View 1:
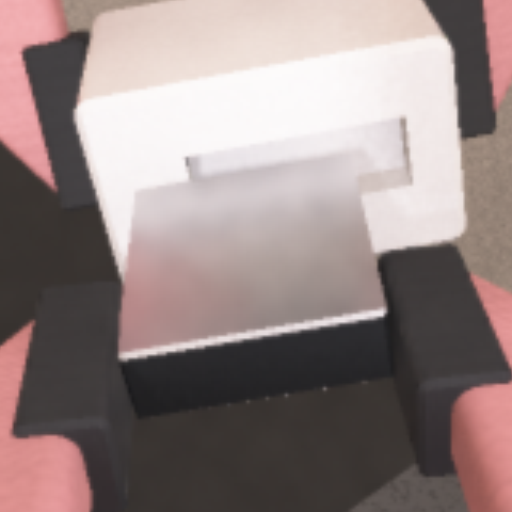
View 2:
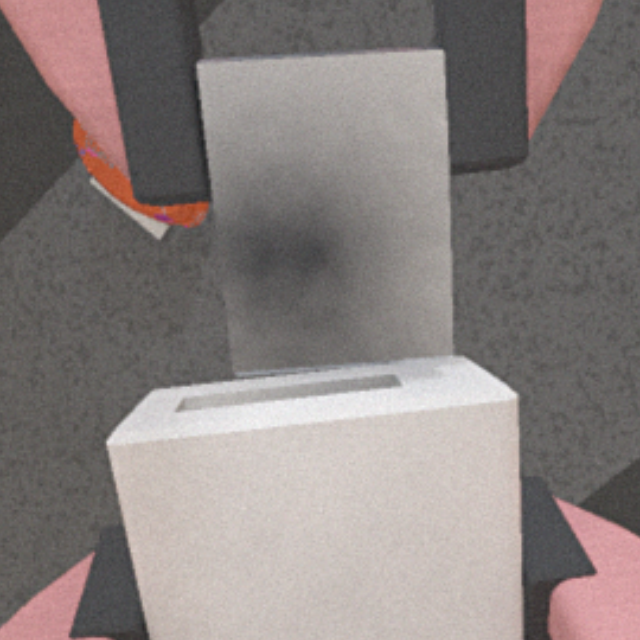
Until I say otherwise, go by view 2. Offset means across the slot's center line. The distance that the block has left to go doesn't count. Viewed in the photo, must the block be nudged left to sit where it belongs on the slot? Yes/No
Yes
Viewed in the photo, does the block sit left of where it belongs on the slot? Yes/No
No
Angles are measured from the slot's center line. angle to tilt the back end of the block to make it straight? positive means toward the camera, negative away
+2°
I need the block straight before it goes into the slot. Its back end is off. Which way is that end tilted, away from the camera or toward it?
Away from the camera.
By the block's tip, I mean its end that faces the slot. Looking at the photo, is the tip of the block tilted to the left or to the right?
To the left.
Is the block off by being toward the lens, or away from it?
Away from the lens, 1.1 mm.
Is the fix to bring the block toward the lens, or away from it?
Toward the lens, 1.1 mm.
